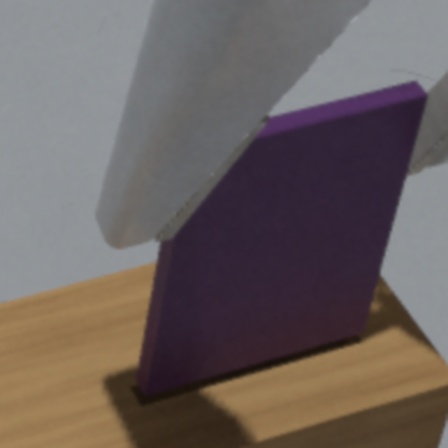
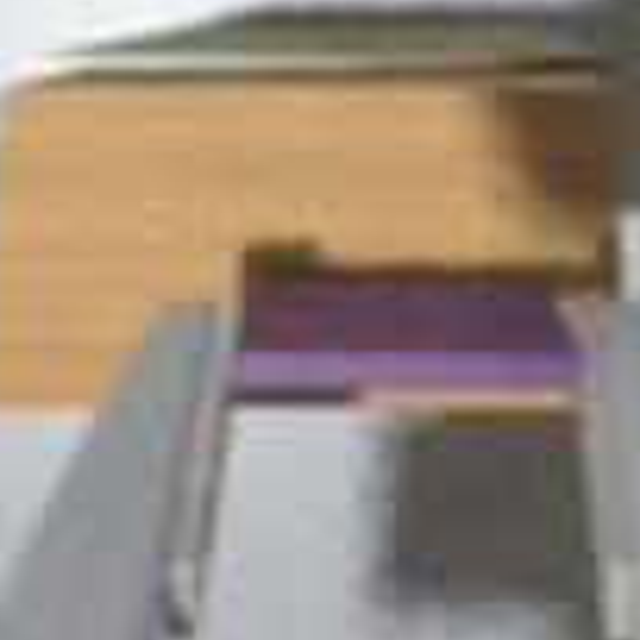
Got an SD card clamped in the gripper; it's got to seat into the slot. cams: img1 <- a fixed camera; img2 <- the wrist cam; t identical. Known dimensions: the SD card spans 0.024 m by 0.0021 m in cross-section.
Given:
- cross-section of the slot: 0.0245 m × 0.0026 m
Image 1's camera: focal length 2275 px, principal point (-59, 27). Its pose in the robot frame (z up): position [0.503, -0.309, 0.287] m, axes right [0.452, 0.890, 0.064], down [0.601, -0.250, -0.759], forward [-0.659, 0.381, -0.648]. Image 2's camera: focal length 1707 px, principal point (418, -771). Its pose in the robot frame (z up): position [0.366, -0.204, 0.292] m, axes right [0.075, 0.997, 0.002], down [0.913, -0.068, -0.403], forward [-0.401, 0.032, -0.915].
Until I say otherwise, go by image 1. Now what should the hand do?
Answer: It's lined up and straight, so guide it straight in.
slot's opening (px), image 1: (247, 364)
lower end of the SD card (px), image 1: (251, 357)
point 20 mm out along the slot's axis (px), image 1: (281, 219)
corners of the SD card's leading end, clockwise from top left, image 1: (135, 381), (352, 318), (363, 333), (145, 397)
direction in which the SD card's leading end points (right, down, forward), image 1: [-0.06, 0.76, 0.65]
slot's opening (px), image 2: (407, 286)
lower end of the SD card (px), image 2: (407, 292)
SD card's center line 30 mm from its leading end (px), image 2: (404, 364)
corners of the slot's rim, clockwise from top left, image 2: (265, 269), (548, 269), (549, 304), (264, 304)
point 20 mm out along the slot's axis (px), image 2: (406, 330)
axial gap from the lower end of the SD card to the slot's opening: 1.3 mm
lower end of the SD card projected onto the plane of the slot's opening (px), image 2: (407, 289)
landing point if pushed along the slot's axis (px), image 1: (249, 365)
